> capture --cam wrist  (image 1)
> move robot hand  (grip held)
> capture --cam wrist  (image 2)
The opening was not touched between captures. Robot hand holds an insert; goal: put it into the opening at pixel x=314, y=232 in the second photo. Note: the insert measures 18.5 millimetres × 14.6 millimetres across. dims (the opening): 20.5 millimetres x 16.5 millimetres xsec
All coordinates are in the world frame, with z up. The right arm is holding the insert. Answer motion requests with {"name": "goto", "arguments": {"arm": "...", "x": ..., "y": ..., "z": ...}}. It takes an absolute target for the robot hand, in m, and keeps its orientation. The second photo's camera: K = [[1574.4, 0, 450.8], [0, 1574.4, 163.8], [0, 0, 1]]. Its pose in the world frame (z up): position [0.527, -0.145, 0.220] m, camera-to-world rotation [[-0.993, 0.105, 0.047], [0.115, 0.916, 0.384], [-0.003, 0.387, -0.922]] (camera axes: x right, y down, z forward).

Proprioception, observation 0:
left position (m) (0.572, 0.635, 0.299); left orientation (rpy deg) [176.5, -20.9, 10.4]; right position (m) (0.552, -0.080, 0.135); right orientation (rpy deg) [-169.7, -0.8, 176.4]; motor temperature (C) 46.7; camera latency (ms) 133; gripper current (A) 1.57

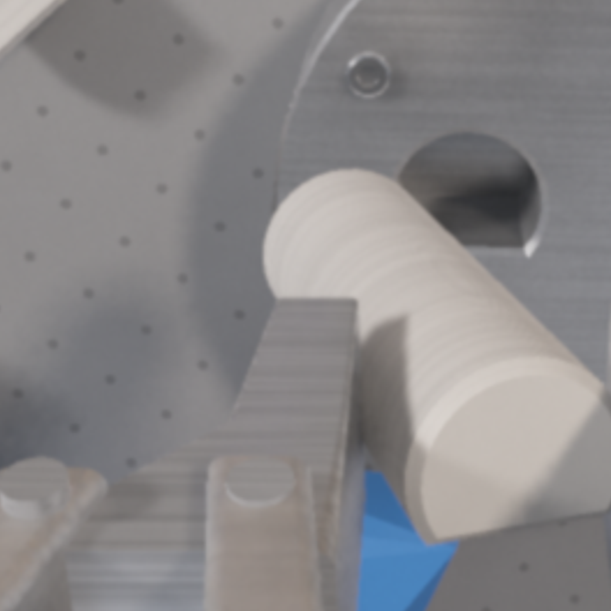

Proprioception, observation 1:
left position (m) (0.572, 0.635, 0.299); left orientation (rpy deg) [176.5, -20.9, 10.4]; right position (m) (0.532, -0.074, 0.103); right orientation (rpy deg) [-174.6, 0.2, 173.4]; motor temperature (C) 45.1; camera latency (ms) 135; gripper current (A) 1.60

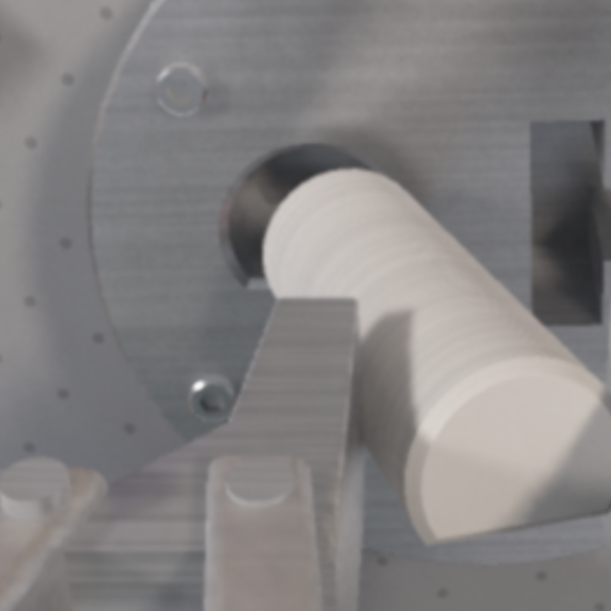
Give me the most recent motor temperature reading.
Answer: 45.1 C
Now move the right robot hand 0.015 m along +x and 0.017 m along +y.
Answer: {"name": "goto", "arguments": {"arm": "right", "x": 0.547, "y": -0.057, "z": 0.103}}
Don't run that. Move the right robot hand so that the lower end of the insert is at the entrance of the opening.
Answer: {"name": "goto", "arguments": {"arm": "right", "x": 0.536, "y": -0.073, "z": 0.096}}
